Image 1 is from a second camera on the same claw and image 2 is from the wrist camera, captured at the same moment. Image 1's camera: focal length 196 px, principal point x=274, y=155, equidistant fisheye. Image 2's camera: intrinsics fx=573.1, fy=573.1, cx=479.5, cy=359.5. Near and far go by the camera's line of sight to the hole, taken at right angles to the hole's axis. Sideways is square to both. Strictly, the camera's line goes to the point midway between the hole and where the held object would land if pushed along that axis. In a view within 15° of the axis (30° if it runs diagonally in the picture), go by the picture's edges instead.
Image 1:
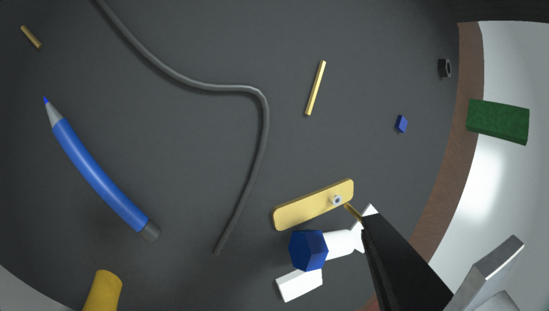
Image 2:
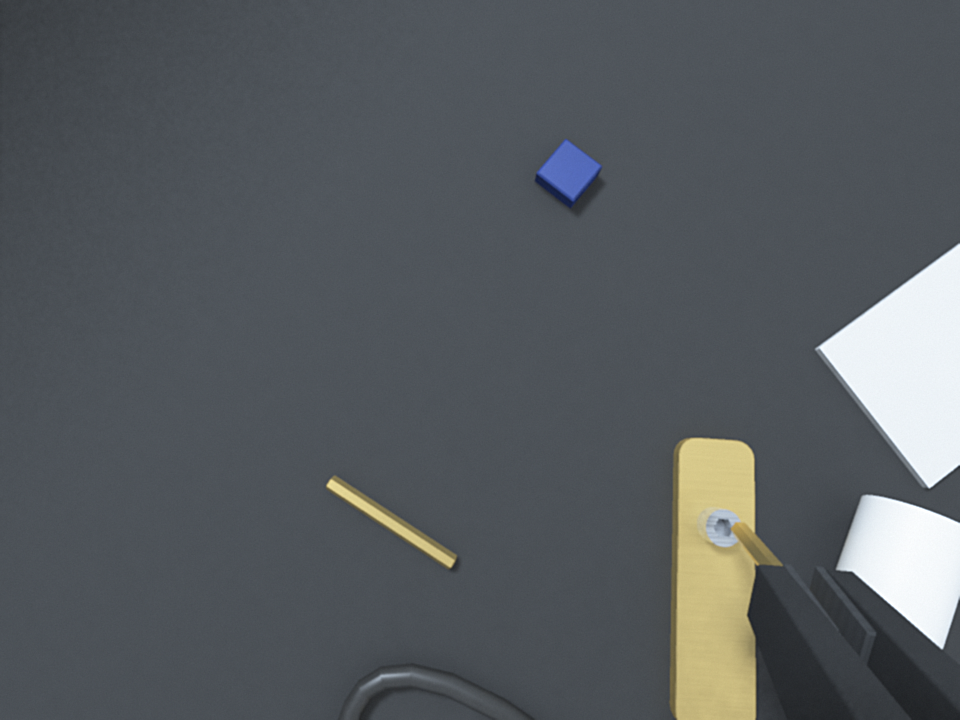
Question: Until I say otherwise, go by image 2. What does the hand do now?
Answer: Tilt the held object's rear end 15.9° up in the image and 3.3° away from the camera, pivoting on its tip. Move the held object 1.0 mm down in the image and 0.9 mm away from the camera. Then slide it straight in.
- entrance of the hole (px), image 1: x=337, y=200
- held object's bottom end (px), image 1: x=346, y=204
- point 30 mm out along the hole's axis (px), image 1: x=358, y=215
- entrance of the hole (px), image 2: x=724, y=528
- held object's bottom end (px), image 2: x=739, y=529
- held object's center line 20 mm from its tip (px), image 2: x=765, y=559
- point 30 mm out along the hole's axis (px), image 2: x=774, y=544
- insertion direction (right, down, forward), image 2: [-0.02, 0.15, 0.99]
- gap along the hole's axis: 11.5 mm
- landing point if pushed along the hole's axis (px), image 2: x=722, y=523
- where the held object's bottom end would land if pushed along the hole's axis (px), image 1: x=338, y=199

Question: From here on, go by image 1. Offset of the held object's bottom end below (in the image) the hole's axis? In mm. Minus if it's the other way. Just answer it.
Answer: -1.3

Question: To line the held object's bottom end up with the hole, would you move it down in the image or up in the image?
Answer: down
